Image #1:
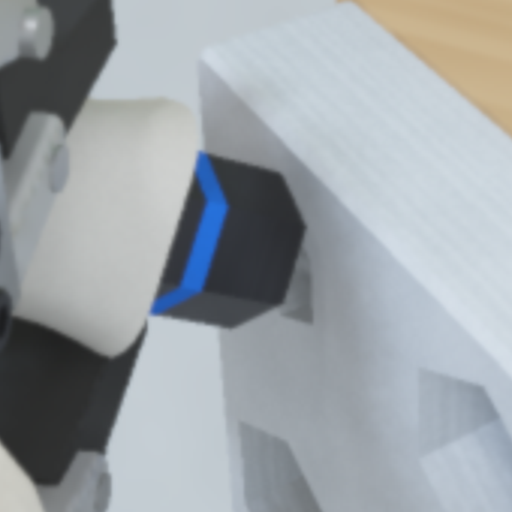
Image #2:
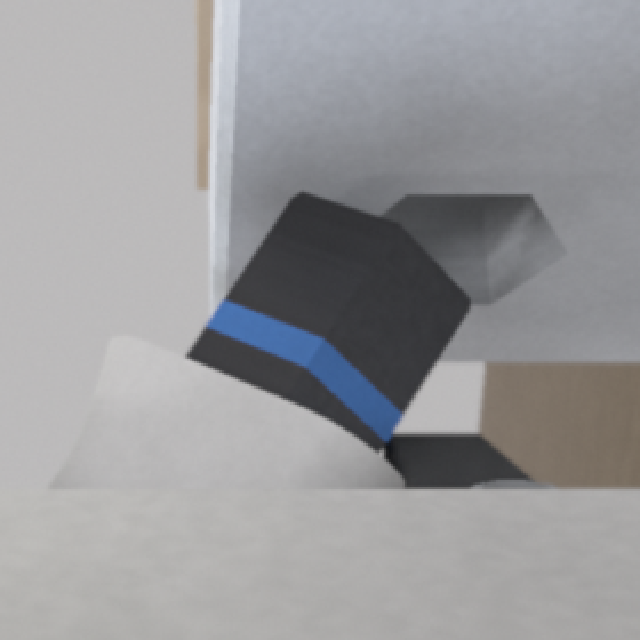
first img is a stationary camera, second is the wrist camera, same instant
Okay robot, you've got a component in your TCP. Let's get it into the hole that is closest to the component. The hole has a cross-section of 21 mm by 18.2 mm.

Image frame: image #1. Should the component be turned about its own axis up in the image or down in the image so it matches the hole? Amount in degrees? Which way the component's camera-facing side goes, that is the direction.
22° down
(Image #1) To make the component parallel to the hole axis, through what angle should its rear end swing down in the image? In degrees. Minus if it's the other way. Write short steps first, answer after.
Tip at (261, 251)
20 mm back along its center line: (115, 219)
If it were straight, that would be at (106, 314)
The difference has a component of 84.2 px up in the image
At about 8.7 px/mm, that's 84.2 / 8.7 = 9.7 mm
Its rear end leans asin(9.7 / 20) = 29° that way, so its tip points down in the image
Answer: +29
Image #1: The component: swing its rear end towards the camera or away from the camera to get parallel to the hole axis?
Away
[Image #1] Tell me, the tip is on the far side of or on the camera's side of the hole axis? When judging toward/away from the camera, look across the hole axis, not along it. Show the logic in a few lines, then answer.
Image #1: tip at (261, 251), hole at (276, 254)
Image #2: tip at (374, 264), hole at (451, 253)
Let g be the gap along the axis, d the offset away from image #1's camera, and s the offset downward in image #1
s ≈ -1.0 mm
In image #1 it looks 1.6 mm out along the axis: 0.94 g + 0.34 d = 1.6
In image #2 it looks -6.3 mm across the axis (right is positive): 0.52 d + 0.85 s = -6.3
Solving: g = 5.5 mm, d = -10.5 mm
Answer: Camera's side
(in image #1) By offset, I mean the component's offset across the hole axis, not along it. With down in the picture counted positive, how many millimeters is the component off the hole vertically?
-1.0 mm
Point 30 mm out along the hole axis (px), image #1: (52, 346)
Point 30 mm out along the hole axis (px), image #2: (474, 566)
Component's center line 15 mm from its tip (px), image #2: (281, 408)
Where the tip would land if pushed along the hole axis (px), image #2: (371, 209)
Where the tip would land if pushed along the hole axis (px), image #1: (301, 235)
